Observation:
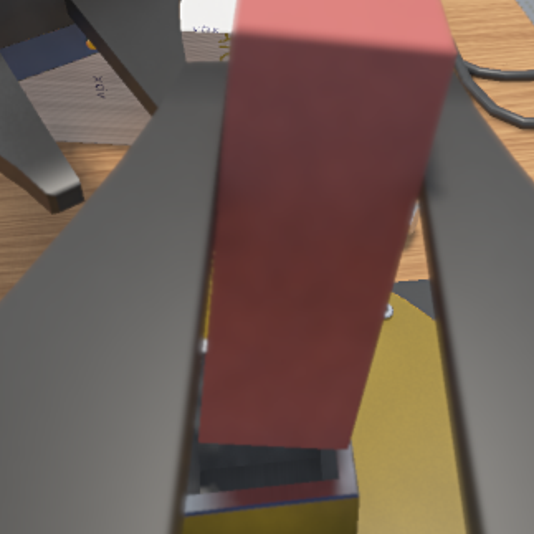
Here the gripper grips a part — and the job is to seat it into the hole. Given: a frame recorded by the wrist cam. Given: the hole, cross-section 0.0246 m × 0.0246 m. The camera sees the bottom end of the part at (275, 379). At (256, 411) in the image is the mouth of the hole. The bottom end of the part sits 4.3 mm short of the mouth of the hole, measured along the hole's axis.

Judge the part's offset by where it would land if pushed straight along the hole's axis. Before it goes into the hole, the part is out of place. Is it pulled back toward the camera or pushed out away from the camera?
Pushed out
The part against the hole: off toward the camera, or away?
away
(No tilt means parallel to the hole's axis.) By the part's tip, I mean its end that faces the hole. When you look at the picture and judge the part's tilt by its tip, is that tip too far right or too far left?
The tip is too far left.
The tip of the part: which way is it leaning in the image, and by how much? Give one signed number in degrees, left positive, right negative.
7°
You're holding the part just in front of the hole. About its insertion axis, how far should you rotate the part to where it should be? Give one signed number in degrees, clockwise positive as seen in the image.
-5°
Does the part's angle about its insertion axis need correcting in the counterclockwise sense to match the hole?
Yes.
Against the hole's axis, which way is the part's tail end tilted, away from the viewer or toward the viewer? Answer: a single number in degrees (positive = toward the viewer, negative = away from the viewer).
1
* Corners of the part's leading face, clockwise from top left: (215, 318), (338, 326), (344, 448), (201, 441)
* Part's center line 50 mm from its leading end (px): (313, 150)
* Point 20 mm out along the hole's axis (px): (251, 333)
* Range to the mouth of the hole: 14.0 cm
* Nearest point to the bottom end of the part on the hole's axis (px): (255, 396)
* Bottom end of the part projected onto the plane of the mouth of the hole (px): (276, 394)
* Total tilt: 7°
